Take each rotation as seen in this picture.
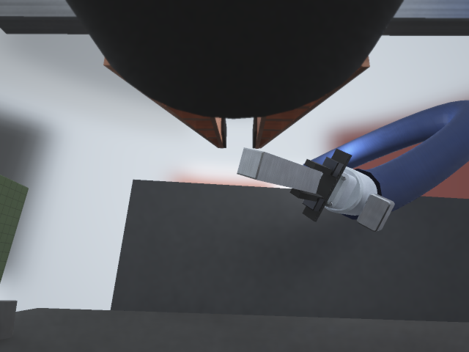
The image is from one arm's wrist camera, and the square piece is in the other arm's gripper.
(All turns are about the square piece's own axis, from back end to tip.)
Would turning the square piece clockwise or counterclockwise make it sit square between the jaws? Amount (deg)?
Clockwise, 13°

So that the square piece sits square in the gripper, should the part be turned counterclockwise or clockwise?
Clockwise
